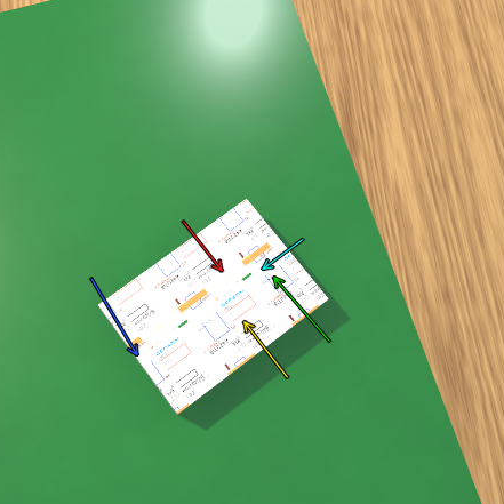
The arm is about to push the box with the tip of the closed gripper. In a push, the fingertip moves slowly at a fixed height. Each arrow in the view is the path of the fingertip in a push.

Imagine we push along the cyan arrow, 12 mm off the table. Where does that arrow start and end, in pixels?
From (302, 239) to (262, 269)

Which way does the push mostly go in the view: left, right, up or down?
left

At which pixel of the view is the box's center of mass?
(212, 305)

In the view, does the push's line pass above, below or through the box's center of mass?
Through it

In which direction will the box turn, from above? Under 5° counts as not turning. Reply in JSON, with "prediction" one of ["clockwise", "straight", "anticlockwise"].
{"prediction": "straight"}
